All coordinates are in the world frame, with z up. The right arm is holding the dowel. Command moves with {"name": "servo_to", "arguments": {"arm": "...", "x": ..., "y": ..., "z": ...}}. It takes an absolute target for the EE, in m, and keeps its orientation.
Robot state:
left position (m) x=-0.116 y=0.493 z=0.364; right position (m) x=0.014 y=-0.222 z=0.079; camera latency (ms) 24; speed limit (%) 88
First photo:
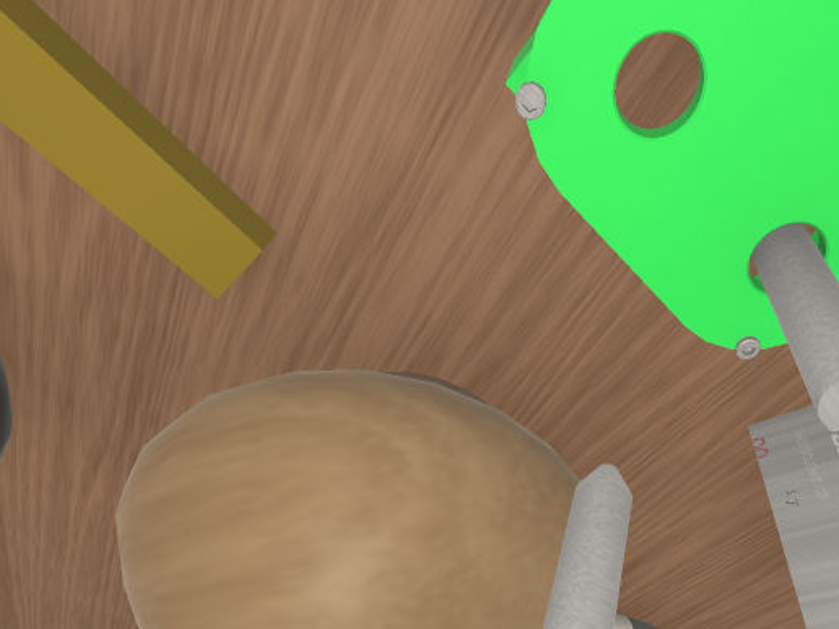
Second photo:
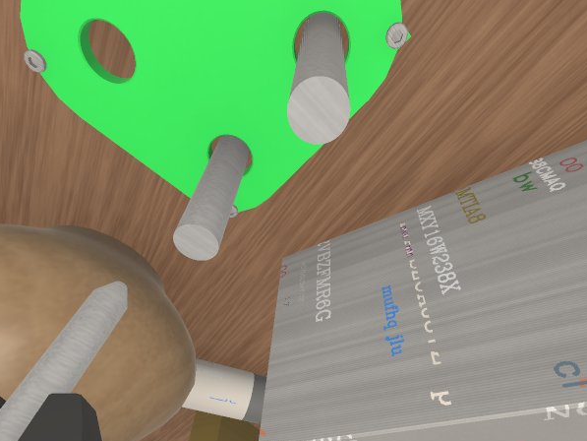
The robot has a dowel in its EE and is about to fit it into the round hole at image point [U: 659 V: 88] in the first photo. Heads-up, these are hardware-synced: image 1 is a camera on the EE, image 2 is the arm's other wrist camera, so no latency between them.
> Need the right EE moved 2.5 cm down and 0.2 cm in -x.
{"name": "servo_to", "arguments": {"arm": "right", "x": 0.012, "y": -0.222, "z": 0.054}}
